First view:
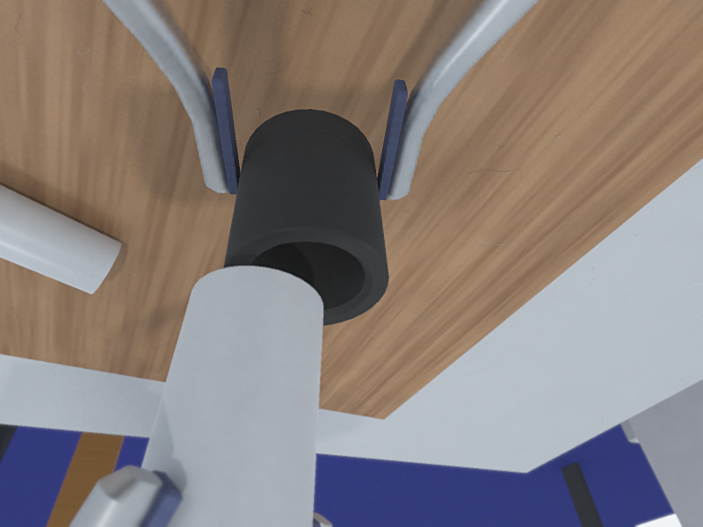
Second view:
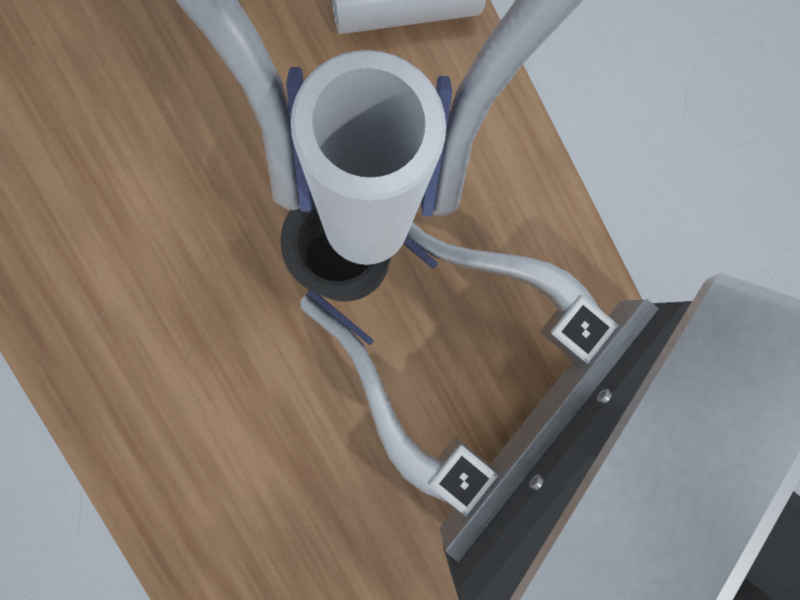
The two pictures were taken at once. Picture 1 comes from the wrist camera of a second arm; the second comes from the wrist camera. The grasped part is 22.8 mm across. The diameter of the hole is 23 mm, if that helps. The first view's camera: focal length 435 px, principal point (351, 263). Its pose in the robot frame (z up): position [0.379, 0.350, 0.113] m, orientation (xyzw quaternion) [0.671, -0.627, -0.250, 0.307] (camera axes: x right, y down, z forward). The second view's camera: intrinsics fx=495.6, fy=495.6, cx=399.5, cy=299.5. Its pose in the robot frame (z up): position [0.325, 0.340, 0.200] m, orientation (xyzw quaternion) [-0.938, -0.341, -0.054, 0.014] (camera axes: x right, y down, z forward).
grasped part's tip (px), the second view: (366, 222)
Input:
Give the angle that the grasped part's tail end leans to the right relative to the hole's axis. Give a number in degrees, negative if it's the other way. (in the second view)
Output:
1.4
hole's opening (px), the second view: (337, 240)
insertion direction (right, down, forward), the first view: [-0.04, -0.78, 0.63]
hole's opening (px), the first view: (307, 285)
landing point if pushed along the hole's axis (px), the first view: (262, 271)
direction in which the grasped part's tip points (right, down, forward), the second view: [-0.07, 0.08, 0.99]
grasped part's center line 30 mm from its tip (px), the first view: (227, 497)
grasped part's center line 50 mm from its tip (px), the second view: (368, 154)
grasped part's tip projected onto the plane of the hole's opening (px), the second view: (367, 228)
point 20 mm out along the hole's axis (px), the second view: (330, 228)
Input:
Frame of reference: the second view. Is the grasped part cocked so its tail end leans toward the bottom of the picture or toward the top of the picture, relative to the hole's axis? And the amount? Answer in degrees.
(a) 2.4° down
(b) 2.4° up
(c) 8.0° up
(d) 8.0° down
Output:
b
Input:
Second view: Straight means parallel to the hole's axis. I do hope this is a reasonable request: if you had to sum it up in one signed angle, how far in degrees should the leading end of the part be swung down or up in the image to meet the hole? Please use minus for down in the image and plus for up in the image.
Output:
+2.4°
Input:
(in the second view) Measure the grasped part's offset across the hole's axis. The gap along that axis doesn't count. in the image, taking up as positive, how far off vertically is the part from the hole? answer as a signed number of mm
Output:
+3.8 mm
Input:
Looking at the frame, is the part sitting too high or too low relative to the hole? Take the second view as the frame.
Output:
Too high
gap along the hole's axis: 7.8 mm
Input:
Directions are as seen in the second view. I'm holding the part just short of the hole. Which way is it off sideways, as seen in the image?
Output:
Right.
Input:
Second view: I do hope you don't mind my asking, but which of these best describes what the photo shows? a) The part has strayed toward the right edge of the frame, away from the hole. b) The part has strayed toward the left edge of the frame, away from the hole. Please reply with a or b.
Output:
a
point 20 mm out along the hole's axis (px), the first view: (304, 382)
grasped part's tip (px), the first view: (258, 306)
